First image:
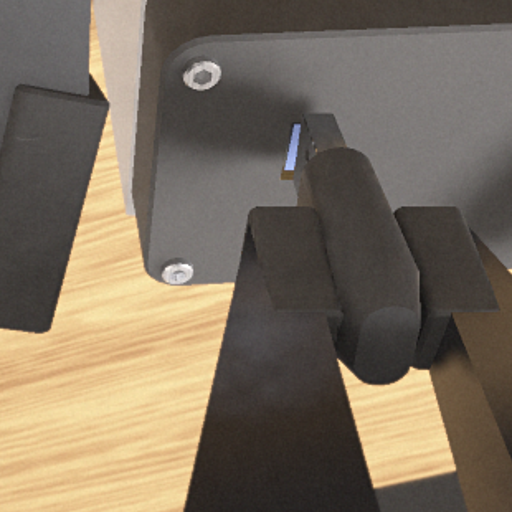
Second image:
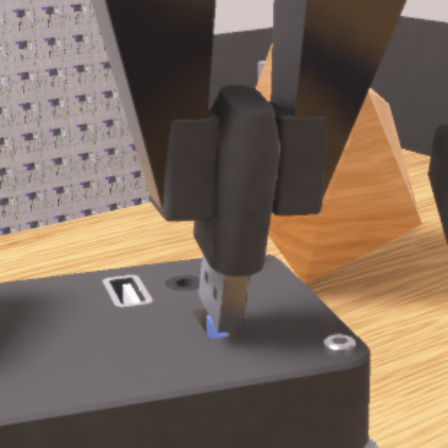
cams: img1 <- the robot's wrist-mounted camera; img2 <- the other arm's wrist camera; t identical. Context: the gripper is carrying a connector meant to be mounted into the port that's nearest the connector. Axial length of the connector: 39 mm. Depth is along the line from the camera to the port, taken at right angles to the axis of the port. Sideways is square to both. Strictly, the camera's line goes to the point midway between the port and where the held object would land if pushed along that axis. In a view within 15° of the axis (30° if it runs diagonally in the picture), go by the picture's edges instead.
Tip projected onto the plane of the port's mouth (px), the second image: [220, 332]
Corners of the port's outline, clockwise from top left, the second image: [190, 310], [215, 306], [236, 334], [210, 338]
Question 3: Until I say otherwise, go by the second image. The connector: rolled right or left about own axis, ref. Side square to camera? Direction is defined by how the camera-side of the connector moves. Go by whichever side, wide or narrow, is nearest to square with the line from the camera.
Right
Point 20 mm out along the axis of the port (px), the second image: [211, 213]
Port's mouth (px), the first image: [301, 151]
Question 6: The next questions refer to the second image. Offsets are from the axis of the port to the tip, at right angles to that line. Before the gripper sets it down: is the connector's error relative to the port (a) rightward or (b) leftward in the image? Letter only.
a
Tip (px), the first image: [312, 147]
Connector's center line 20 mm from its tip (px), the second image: [232, 208]
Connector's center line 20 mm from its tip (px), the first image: [345, 237]
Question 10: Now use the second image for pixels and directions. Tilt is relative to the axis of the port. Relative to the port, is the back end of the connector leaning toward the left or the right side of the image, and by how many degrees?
Toward the right side, 6.6 degrees
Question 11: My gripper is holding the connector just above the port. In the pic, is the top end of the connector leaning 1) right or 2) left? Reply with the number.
1
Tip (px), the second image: [220, 312]
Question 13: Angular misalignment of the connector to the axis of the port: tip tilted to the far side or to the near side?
Far side
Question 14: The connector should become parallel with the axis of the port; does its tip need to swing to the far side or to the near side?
Near side
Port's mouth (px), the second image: [213, 322]
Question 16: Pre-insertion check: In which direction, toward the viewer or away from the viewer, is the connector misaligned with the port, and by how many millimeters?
Toward the viewer, 4 mm
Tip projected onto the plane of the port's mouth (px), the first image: [306, 129]
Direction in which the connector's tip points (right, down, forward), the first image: [0.01, -0.50, 0.86]
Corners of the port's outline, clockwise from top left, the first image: [291, 122], [323, 120], [310, 179], [279, 180]
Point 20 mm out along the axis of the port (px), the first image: [337, 256]
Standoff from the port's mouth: 4 mm
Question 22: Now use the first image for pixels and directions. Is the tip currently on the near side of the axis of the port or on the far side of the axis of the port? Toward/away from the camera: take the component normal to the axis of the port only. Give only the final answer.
Near side
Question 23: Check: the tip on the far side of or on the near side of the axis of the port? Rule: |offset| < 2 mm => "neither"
Near side
